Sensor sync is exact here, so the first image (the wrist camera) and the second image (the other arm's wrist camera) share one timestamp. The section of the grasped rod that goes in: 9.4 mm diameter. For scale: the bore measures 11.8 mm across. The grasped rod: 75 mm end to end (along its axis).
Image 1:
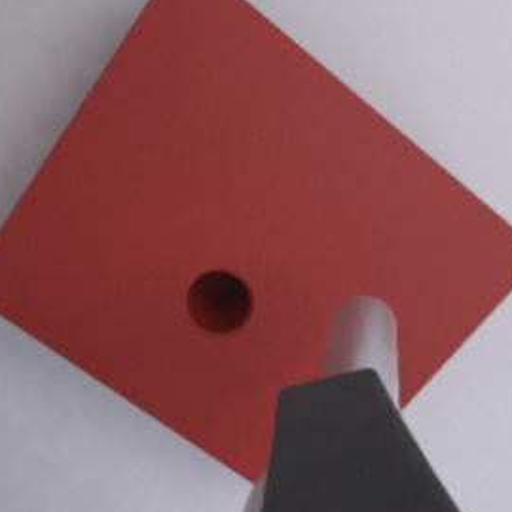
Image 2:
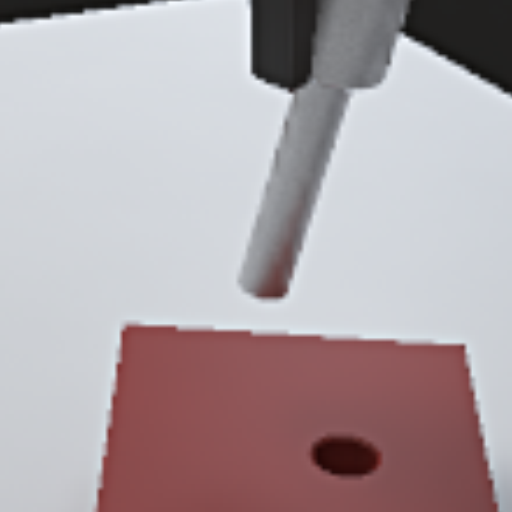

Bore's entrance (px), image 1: (217, 303)
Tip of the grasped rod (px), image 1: (363, 326)
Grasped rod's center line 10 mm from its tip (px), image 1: (361, 355)
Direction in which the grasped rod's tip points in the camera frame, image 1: [0.15, -0.41, 0.90]
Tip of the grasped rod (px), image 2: (262, 285)
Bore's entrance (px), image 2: (346, 455)
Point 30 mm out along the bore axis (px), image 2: (363, 312)
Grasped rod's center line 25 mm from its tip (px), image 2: (298, 169)
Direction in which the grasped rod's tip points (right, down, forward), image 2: [-0.28, 0.82, 0.50]
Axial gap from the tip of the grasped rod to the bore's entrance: 25.3 mm
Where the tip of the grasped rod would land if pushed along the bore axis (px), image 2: (252, 401)
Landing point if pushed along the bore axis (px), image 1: (343, 282)
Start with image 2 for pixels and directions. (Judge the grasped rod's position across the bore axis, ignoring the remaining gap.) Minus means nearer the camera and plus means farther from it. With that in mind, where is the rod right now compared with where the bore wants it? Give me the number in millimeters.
+14.1 mm
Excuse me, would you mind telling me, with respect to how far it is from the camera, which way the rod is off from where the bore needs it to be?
Too far from the camera
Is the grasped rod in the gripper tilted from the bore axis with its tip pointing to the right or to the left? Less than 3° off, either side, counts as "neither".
Left
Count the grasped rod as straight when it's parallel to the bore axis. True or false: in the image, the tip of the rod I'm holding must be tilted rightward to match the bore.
True
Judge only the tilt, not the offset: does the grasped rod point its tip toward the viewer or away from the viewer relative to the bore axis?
Away
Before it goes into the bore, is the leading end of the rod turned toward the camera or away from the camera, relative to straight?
away
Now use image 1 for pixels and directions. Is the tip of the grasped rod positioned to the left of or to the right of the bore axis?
Right
